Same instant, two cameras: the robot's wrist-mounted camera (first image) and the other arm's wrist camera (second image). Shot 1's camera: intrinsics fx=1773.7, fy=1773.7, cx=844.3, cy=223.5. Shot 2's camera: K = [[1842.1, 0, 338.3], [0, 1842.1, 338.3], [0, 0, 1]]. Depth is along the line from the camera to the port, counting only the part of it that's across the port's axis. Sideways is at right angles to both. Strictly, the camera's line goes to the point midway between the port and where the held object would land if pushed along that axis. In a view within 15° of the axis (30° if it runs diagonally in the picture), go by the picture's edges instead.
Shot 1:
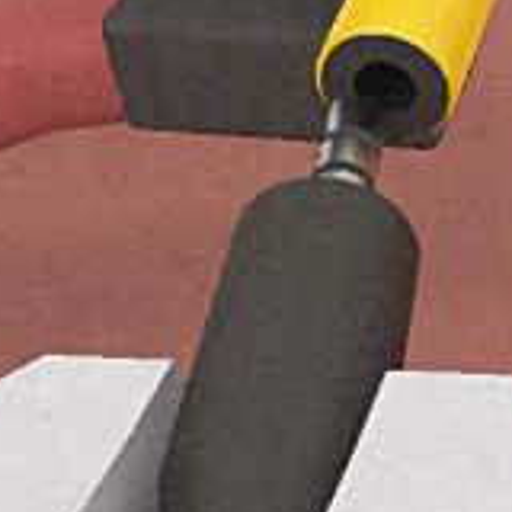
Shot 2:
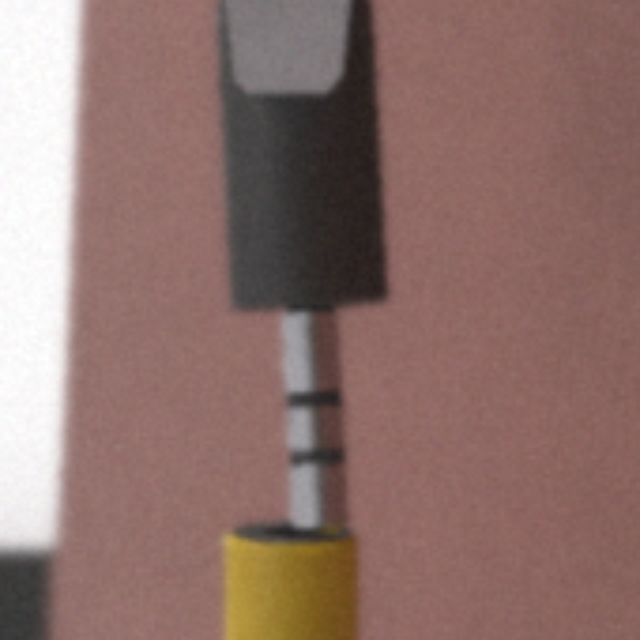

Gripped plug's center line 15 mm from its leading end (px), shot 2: (309,289)
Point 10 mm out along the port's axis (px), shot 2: (292,373)
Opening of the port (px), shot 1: (385,87)
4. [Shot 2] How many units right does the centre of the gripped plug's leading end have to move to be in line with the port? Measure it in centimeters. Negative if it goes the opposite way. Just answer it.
-0.18
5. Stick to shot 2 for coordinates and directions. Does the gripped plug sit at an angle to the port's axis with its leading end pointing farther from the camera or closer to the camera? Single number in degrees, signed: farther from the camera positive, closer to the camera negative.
-7
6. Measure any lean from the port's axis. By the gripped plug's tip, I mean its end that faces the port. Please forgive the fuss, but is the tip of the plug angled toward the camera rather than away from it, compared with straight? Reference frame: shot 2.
Yes
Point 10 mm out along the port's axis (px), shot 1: (343,188)
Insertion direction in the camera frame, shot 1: [0.03, -0.62, 0.78]
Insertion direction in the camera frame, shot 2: [0.00, 1.00, 0.09]
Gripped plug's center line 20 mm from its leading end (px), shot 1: (311,321)
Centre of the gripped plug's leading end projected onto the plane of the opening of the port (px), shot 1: (360,111)
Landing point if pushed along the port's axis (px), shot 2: (321,537)
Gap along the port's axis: 0.03 cm
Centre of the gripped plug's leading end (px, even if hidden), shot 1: (359,114)
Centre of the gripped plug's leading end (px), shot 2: (321,532)
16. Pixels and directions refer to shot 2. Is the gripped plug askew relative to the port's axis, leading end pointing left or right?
Right
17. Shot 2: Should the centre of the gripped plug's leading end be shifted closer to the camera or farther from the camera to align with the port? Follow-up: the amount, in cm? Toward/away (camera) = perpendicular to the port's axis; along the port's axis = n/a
0.17 cm farther
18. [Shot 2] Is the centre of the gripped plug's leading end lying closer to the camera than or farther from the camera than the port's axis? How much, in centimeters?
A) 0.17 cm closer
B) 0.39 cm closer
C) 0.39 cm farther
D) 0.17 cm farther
A
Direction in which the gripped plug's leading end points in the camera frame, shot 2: [0.05, 1.00, -0.04]
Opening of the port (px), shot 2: (292,532)
